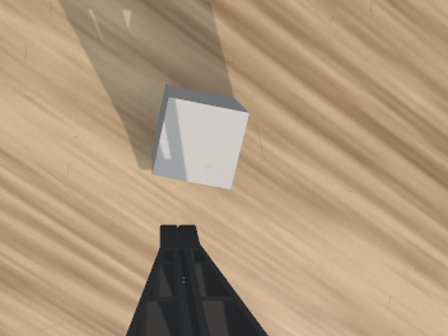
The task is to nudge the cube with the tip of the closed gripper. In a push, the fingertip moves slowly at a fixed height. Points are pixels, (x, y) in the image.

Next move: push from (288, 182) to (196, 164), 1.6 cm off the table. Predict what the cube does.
It slides, and turns clockwise by about 35° (seen from above).
